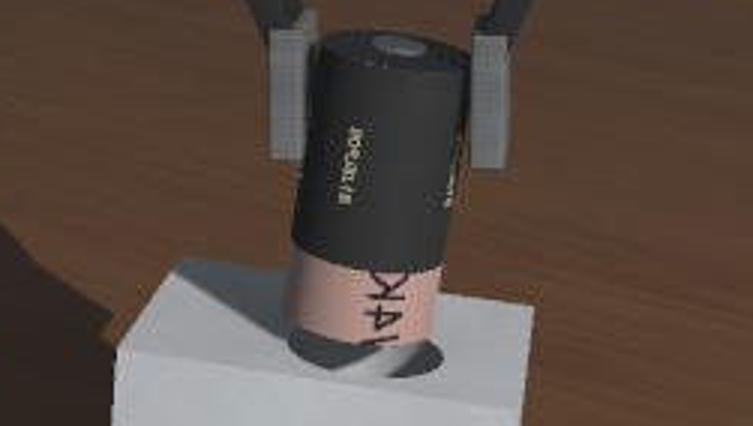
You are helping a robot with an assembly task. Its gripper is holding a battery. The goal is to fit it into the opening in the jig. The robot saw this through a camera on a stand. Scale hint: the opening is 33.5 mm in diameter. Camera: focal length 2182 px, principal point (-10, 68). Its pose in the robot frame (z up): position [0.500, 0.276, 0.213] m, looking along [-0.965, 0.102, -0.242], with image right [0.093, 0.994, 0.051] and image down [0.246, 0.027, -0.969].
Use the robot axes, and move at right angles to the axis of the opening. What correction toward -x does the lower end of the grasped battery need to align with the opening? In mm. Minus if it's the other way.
-7
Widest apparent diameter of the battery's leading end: 153 px
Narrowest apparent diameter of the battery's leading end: 52 px
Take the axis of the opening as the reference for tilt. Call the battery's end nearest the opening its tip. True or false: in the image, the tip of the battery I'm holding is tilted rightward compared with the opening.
False
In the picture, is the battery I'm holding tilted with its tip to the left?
Yes
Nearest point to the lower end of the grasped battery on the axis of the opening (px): (366, 328)
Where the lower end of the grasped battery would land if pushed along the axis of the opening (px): (352, 337)
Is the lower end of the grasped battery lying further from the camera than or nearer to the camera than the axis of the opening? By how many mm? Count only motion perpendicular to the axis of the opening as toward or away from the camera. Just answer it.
Further, 6 mm
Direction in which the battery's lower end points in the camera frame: [-0.11, 0.96, 0.26]
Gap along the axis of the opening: 5 mm
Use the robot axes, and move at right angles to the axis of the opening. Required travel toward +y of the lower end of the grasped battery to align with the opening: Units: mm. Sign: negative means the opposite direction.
+1
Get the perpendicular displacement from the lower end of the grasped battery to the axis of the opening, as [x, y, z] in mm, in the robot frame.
[6.6, 0.9, 0.0]
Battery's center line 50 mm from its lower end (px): (390, 99)
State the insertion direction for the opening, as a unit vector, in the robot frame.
[0.00, 0.00, -1.00]
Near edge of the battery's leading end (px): (352, 344)
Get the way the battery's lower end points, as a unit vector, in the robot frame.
[-0.03, -0.05, -1.00]
